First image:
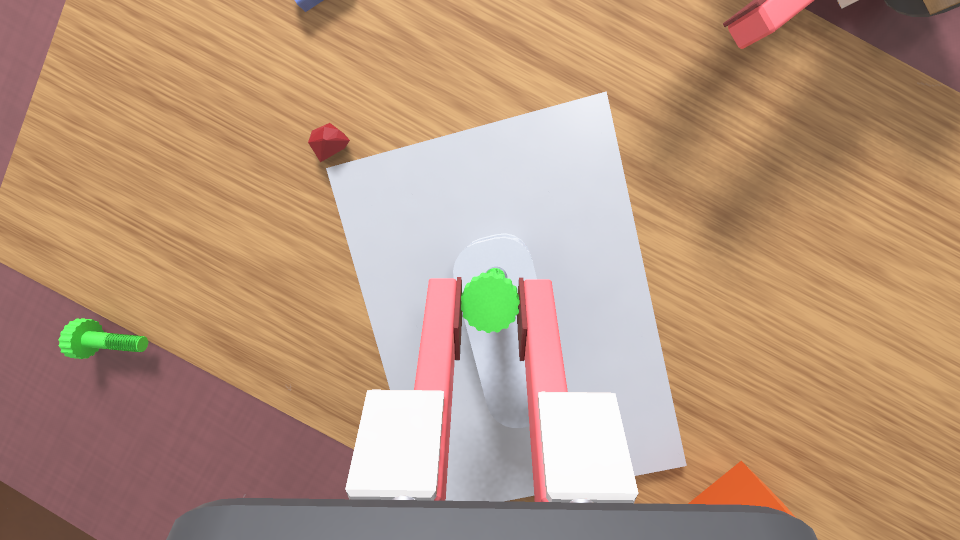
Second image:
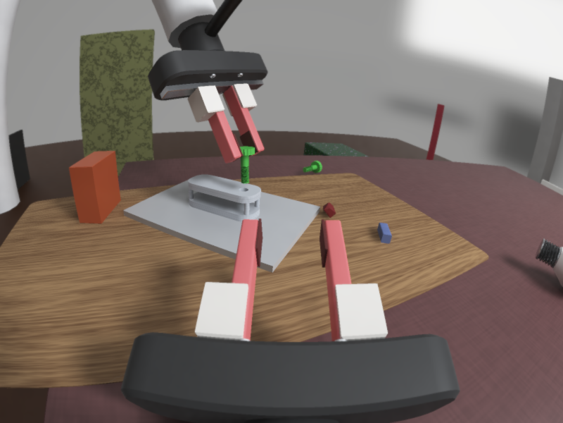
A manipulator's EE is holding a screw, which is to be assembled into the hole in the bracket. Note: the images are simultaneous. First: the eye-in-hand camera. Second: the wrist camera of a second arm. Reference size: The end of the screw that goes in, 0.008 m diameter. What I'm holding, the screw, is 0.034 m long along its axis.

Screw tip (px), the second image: (245, 182)
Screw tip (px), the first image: (495, 277)
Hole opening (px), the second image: (243, 189)
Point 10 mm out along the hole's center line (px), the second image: (244, 180)
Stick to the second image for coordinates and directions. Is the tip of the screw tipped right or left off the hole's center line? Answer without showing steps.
Right
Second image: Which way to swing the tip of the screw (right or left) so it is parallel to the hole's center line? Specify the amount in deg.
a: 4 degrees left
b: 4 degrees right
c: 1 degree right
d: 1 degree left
a
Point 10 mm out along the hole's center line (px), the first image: (495, 282)
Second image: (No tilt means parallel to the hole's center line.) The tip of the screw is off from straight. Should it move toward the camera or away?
away
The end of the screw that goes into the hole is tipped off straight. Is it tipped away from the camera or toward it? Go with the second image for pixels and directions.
toward
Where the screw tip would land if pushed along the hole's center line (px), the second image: (244, 190)
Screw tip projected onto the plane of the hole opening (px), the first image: (495, 274)
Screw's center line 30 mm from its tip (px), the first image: (490, 301)
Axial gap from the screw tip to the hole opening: 8 mm
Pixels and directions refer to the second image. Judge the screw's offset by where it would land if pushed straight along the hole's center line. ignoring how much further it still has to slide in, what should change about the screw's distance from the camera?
make it farther
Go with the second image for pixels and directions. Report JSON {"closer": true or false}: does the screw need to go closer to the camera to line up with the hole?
{"closer": false}
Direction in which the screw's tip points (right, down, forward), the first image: [0.08, -0.25, 0.97]
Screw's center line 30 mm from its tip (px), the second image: (244, 151)
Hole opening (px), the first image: (495, 278)
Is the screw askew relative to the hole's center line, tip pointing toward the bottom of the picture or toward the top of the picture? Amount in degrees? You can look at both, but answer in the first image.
Up, 6 degrees
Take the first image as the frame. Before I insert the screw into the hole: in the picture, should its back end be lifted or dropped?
Lifted
